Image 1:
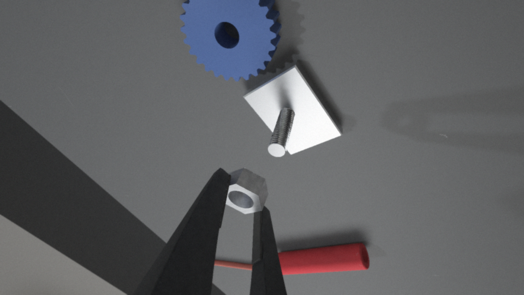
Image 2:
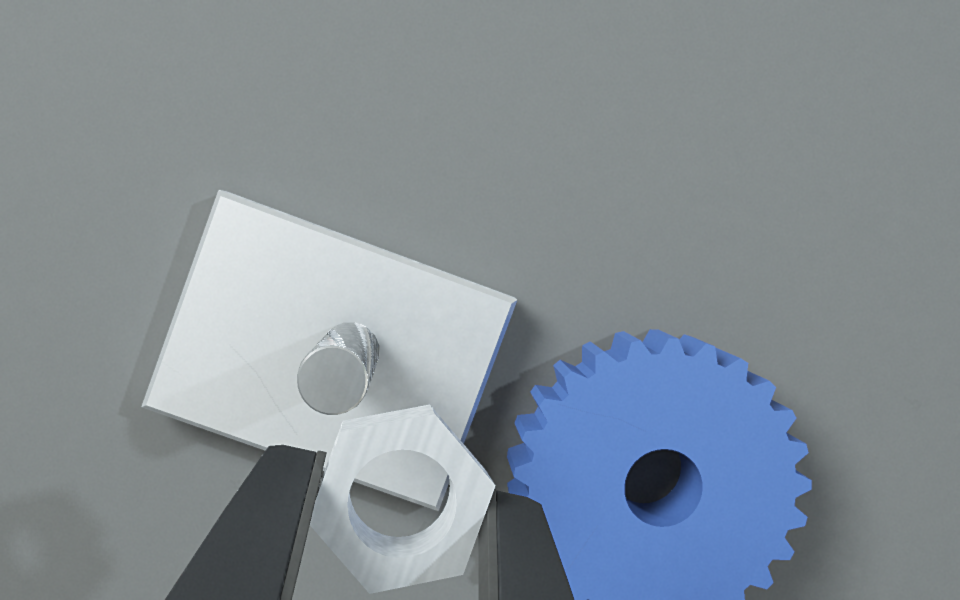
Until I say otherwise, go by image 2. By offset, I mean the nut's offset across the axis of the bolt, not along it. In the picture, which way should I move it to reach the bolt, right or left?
left
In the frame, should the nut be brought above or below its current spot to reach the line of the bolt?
Above
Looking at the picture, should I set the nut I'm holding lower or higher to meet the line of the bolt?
higher
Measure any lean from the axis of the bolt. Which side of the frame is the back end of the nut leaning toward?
Right
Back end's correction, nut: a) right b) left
b
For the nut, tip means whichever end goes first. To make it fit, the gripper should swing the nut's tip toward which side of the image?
Right
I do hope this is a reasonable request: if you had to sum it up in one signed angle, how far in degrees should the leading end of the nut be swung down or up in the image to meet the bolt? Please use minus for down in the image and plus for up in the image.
+3°
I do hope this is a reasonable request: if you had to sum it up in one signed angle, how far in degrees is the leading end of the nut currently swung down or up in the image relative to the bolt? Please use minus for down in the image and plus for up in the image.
-3°
